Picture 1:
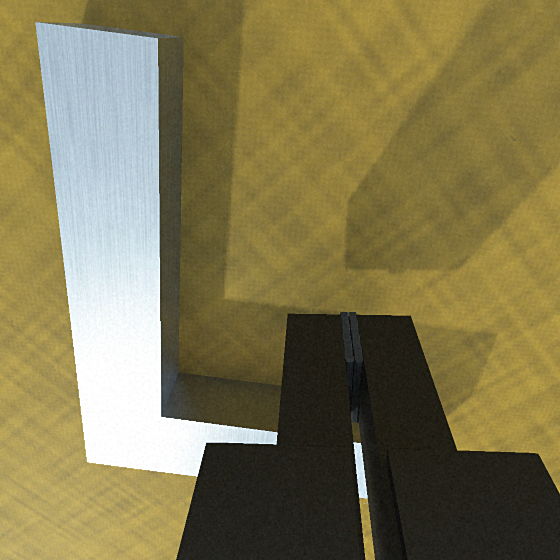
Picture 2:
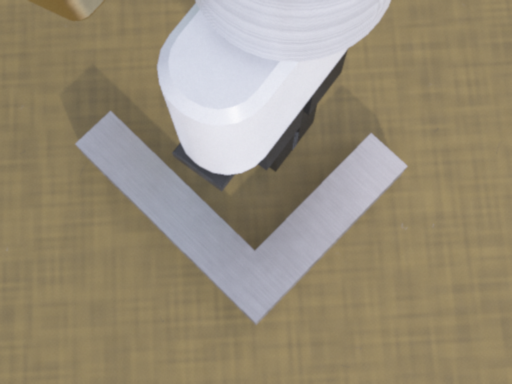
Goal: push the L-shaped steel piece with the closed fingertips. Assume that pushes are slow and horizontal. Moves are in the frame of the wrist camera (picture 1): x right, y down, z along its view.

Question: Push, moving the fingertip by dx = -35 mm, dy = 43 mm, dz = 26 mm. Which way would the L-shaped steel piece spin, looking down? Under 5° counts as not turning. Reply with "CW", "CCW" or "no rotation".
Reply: CW

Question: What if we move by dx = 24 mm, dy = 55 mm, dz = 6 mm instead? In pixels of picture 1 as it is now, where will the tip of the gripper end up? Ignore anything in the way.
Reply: (435, 544)

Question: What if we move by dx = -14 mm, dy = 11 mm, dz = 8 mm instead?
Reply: (290, 377)

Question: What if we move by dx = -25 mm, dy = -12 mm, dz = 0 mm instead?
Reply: (246, 292)

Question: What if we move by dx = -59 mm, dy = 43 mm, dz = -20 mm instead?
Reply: (79, 557)

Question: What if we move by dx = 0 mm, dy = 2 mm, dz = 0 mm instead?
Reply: (346, 349)

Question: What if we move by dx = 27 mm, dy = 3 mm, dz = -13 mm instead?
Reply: (474, 361)
